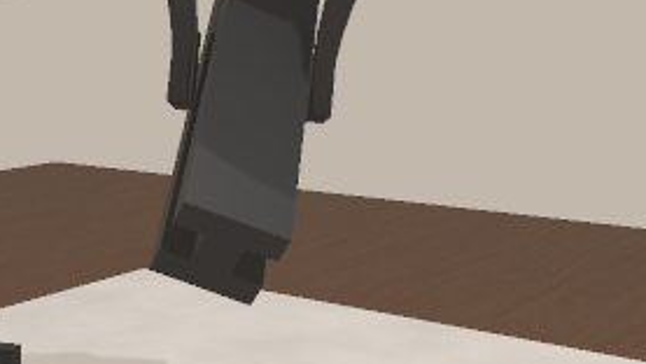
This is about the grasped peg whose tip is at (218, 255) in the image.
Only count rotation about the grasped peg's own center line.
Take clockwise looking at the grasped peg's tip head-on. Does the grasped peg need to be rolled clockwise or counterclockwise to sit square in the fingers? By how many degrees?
Counterclockwise, 19 degrees

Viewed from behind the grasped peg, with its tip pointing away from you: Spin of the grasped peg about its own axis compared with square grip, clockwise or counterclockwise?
Counterclockwise
